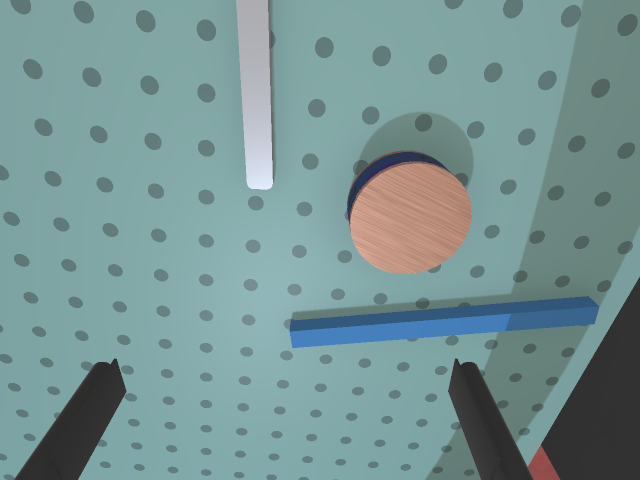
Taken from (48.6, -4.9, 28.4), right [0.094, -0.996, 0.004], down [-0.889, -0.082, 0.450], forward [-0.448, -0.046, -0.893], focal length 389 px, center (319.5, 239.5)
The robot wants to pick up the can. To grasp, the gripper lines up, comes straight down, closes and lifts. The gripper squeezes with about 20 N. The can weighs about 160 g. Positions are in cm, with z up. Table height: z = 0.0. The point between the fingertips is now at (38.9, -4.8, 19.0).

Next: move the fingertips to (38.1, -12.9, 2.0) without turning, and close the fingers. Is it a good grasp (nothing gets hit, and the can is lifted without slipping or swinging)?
Yes

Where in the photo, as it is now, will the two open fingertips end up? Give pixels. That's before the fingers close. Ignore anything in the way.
(339, 214) and (485, 215)

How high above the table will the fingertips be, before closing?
2.0 cm
